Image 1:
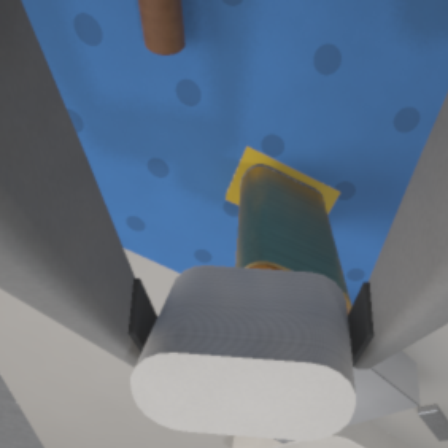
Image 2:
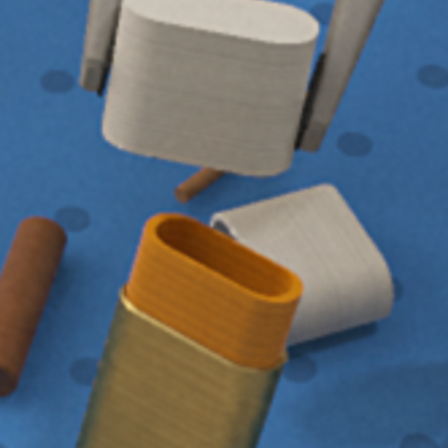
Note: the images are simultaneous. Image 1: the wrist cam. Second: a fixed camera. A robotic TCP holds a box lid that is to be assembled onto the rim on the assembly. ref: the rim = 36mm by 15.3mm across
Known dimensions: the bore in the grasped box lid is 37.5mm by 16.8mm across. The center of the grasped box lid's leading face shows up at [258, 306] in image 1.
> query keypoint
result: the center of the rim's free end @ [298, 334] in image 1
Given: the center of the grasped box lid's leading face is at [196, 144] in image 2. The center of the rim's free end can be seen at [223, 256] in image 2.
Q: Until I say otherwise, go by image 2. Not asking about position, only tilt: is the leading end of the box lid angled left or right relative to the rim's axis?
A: Right
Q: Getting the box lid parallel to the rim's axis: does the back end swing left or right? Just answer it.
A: Right
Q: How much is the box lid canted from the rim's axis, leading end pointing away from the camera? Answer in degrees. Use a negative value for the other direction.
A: -2.0
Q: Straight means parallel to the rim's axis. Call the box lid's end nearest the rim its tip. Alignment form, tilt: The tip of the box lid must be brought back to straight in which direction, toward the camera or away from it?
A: The tip must be brought back 2.0° away from the camera.
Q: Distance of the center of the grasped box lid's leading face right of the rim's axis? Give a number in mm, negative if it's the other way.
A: -12
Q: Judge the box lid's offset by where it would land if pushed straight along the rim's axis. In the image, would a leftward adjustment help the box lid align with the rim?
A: No
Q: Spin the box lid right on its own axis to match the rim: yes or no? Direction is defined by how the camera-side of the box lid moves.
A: No
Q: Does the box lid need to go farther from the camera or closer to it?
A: Closer to the camera, by 18 mm.
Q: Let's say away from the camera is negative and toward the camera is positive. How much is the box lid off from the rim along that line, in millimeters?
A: -18 mm
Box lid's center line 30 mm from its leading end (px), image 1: [242, 396]
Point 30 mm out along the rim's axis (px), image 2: [261, 135]
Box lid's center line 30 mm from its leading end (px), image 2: [219, 16]
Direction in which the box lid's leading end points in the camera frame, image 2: [-0.10, 0.86, 0.49]
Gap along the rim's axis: 13 mm
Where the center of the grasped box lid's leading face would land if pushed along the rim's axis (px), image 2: [180, 197]
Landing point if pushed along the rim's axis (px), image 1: [257, 276]
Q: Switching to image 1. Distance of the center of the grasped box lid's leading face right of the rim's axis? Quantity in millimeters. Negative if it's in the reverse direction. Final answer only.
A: -10
